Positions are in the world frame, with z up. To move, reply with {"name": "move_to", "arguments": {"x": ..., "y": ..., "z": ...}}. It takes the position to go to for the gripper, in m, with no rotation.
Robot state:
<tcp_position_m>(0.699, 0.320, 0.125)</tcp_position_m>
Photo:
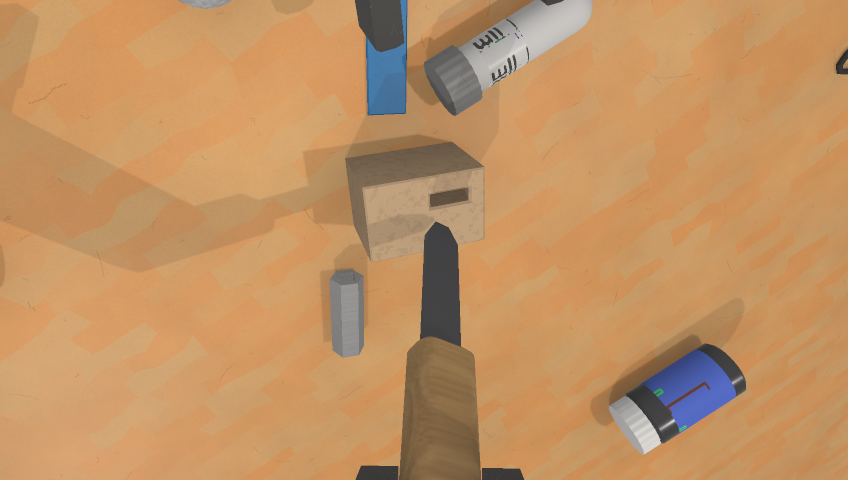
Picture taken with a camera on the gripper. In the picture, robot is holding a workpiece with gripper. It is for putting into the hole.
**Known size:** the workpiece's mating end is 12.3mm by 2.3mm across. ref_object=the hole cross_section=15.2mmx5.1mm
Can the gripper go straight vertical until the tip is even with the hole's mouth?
{"name": "move_to", "arguments": {"x": 0.699, "y": 0.320, "z": 0.119}}

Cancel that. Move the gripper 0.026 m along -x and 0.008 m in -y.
{"name": "move_to", "arguments": {"x": 0.673, "y": 0.312, "z": 0.125}}
